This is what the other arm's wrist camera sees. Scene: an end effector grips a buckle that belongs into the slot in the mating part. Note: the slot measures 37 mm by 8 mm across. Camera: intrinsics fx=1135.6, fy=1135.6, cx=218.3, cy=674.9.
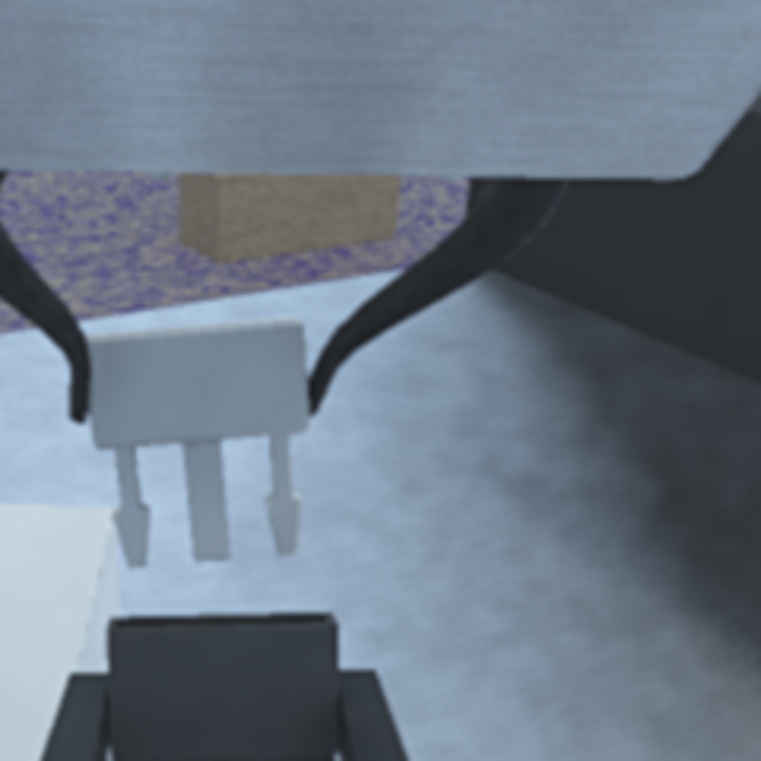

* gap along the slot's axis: 7.7 mm
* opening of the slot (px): (221, 620)
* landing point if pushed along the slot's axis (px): (212, 596)
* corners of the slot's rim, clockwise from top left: (118, 618), (323, 613), (329, 623), (115, 628)
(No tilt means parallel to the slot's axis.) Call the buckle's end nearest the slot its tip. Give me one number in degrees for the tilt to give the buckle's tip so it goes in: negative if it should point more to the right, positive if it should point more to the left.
+4°
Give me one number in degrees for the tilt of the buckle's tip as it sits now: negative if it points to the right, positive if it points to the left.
-4°
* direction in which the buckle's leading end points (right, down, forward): [0.08, 0.93, 0.35]
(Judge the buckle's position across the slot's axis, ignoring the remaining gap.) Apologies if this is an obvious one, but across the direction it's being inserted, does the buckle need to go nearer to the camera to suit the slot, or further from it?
nearer
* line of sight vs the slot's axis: 77 deg
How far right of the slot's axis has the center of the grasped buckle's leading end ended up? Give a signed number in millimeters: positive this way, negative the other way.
-1.6
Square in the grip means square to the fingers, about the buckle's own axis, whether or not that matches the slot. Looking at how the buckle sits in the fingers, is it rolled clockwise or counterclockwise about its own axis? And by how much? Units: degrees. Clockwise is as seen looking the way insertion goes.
clockwise, 10 deg
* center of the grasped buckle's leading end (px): (212, 557)
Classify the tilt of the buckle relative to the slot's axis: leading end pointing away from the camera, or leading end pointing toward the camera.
away
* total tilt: 6 deg
